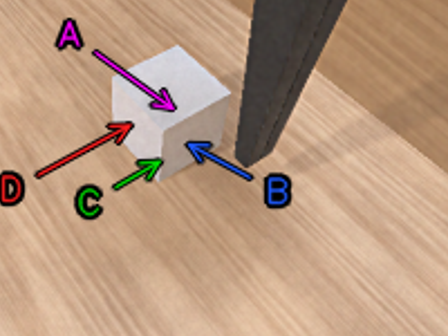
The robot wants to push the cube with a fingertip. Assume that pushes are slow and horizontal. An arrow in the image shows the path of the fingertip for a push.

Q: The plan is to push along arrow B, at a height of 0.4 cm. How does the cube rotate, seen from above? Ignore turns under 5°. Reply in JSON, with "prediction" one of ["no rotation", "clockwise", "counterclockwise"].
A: {"prediction": "no rotation"}
